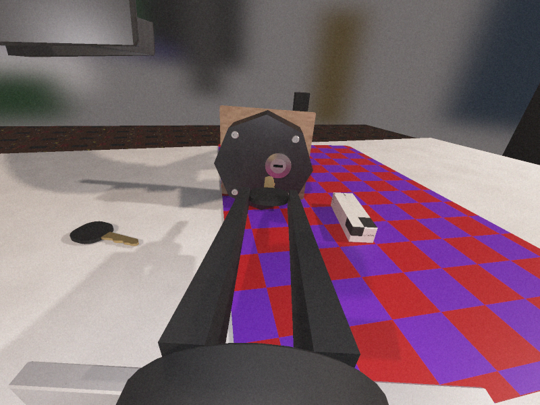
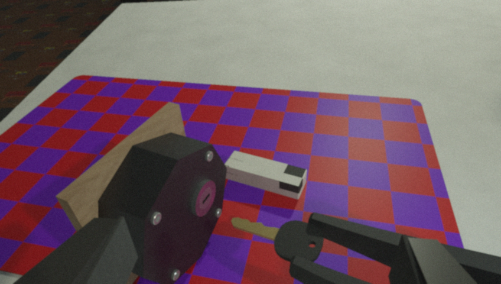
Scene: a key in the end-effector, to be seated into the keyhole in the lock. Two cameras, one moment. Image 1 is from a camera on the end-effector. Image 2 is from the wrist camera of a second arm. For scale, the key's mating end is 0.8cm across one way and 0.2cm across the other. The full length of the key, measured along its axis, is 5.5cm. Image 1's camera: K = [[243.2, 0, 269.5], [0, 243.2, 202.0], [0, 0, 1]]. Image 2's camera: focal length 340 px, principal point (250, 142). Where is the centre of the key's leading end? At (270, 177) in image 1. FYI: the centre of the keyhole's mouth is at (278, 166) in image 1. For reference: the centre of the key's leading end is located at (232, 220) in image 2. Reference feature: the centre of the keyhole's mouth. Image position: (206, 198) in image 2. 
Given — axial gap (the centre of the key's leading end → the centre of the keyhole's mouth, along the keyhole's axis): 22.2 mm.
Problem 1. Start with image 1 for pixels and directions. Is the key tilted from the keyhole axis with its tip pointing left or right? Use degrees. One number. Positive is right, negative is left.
0
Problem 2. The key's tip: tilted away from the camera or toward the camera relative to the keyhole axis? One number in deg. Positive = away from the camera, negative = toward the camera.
5
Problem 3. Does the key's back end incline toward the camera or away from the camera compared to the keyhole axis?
toward
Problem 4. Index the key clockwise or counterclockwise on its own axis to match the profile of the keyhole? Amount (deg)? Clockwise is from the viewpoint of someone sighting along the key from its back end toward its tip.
Unclear from this view: somewhere between 17° clockwise and 11° counterclockwise. A closer look or another angle would help.
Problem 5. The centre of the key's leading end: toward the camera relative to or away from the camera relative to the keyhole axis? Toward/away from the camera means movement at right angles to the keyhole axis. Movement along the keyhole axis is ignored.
away
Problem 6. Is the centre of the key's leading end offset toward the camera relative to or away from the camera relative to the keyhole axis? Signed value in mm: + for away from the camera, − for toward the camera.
2.4
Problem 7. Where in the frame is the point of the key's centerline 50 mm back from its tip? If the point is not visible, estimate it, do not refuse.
(268, 200)
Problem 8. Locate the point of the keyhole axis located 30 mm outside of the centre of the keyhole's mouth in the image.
(278, 178)
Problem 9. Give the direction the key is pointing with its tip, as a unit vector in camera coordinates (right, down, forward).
[0.02, -0.39, 0.92]
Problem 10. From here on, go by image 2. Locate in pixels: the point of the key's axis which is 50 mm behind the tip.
(312, 245)
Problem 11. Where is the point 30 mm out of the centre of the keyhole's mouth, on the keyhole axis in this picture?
(248, 213)
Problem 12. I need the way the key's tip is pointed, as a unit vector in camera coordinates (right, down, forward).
[-0.89, -0.18, 0.42]
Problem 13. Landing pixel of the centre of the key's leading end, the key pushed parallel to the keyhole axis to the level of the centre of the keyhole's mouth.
(201, 208)
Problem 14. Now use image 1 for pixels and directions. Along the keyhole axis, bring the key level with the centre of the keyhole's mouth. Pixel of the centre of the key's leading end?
(270, 168)
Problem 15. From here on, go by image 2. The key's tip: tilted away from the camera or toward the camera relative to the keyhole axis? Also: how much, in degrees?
away, 4°
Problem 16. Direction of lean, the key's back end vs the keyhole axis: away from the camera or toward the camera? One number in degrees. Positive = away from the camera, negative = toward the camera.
-4
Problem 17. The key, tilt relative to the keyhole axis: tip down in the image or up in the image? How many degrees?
down, 3°
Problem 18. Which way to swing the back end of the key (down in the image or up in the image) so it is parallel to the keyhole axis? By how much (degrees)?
down, 3°
